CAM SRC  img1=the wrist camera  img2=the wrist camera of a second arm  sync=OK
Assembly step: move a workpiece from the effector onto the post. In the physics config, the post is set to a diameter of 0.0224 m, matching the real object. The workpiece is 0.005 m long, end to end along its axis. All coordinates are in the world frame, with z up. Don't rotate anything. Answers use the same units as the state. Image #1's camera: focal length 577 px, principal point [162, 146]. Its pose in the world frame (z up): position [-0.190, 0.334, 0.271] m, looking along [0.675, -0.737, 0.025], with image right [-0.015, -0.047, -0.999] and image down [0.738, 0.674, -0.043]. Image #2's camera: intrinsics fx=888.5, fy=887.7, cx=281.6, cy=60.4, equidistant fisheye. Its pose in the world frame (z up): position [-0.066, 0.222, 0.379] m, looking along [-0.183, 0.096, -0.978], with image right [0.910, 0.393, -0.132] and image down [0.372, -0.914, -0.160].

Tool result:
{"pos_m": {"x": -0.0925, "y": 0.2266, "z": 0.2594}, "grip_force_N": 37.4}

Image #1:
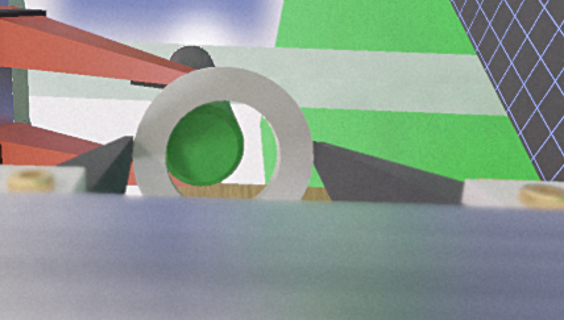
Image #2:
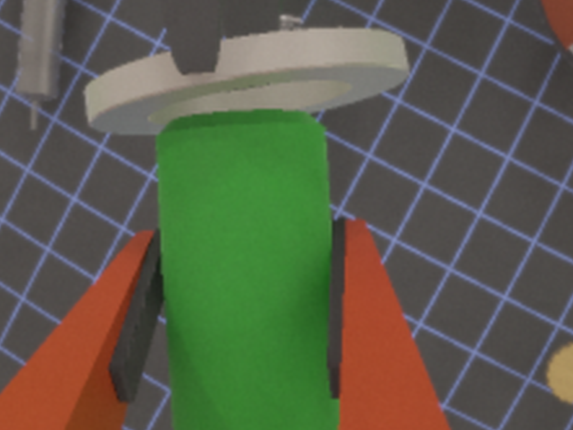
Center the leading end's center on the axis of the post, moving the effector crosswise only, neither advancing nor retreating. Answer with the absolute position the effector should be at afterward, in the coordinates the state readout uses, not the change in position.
{"x": -0.0932, "y": 0.2263, "z": 0.2642}

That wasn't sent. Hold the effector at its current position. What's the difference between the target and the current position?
{"x": 0.0000, "y": 0.0000, "z": 0.0000}
